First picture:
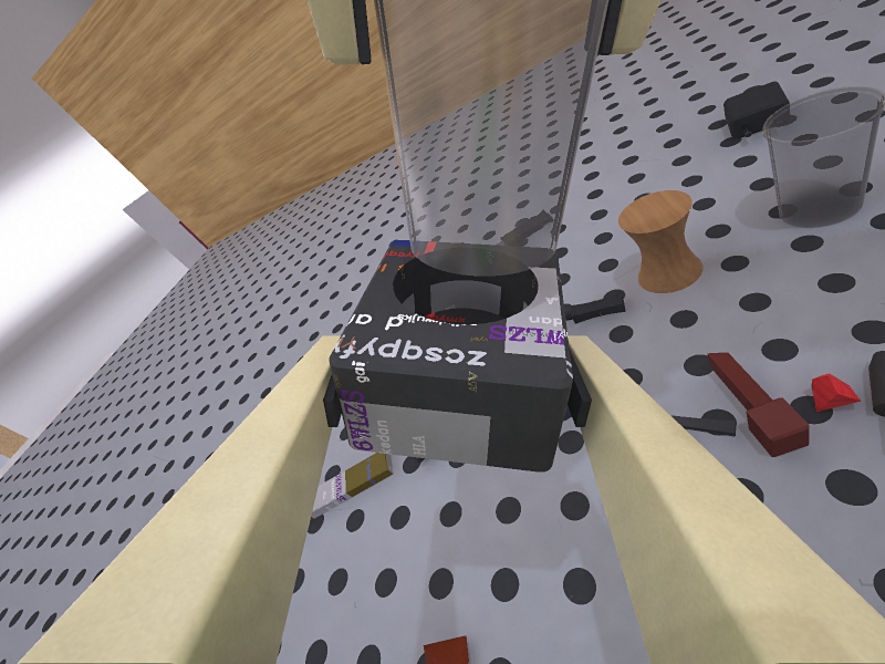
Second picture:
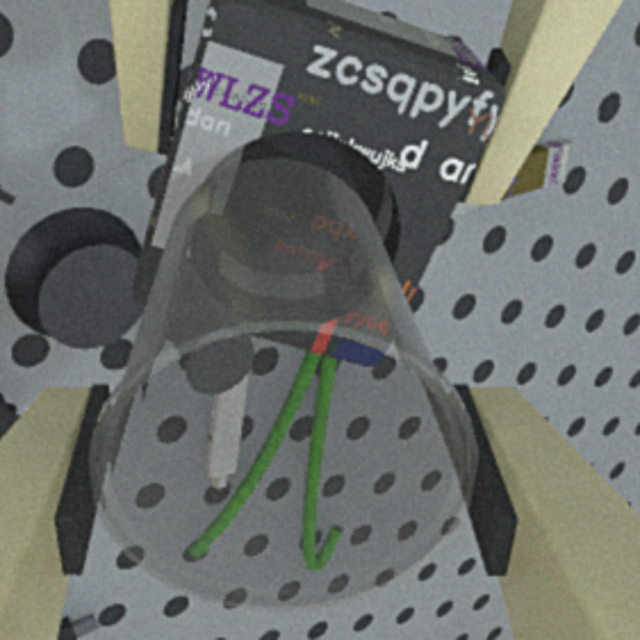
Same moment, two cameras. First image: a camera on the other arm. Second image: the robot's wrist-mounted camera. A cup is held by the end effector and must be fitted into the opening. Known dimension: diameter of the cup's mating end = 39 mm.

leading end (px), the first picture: (482, 241)
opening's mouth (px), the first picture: (465, 280)
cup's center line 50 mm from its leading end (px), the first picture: (488, 11)
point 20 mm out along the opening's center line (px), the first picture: (466, 214)
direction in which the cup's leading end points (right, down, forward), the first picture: [0.03, 0.81, 0.58]
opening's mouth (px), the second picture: (294, 235)
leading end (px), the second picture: (272, 259)
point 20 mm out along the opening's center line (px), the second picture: (298, 282)
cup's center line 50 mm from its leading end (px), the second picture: (280, 432)
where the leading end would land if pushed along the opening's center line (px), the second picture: (271, 231)
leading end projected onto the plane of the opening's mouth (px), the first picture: (480, 281)
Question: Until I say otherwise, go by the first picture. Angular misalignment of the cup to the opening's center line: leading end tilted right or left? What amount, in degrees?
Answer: right, 1.0°
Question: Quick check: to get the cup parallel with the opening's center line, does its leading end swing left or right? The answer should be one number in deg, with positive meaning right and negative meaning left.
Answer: -1.0
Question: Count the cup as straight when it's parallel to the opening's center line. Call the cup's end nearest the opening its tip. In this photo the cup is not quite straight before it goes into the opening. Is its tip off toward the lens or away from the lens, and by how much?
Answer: Toward the lens, 2.6°
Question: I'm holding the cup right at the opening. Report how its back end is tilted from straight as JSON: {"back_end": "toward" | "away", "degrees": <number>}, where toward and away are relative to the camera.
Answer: {"back_end": "away", "degrees": 2.6}
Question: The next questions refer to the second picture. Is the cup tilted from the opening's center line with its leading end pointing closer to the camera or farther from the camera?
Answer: closer
